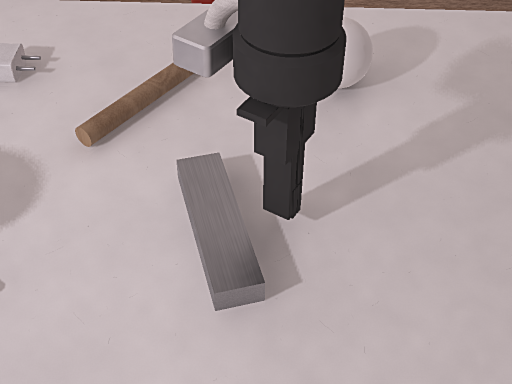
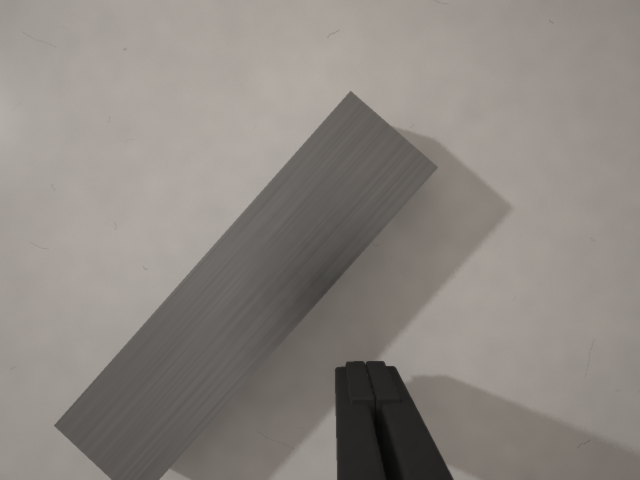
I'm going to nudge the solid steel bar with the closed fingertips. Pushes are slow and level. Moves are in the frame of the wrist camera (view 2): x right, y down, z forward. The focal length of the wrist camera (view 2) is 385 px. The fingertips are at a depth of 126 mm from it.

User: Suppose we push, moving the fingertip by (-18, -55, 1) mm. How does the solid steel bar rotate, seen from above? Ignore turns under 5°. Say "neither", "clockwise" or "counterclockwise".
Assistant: counterclockwise

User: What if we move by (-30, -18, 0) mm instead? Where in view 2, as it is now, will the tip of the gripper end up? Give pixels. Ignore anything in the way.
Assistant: (273, 345)

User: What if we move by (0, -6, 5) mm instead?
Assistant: (364, 379)

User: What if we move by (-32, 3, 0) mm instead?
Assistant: (266, 409)

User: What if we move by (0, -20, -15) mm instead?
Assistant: (372, 355)
